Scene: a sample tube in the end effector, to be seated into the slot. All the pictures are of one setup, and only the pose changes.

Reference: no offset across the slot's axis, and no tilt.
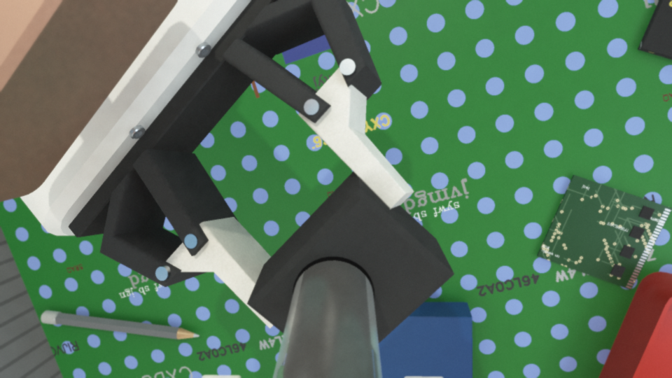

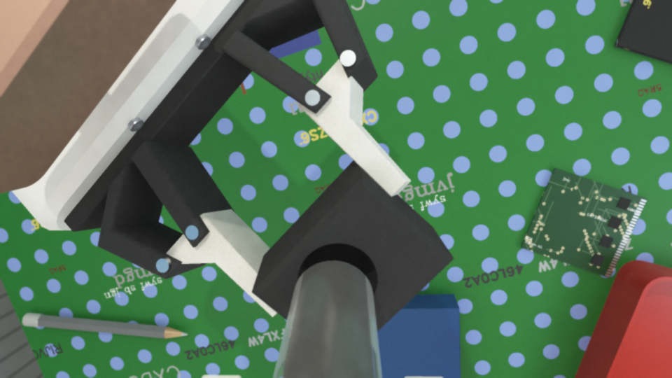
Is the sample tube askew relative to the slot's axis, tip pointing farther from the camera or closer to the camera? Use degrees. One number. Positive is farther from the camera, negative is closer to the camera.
0
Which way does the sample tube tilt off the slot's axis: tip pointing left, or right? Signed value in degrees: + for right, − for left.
+3
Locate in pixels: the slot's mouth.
[337, 280]
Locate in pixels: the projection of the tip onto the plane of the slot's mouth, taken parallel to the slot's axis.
[333, 288]
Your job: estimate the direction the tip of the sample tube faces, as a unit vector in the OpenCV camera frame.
[0.03, -0.25, 0.97]
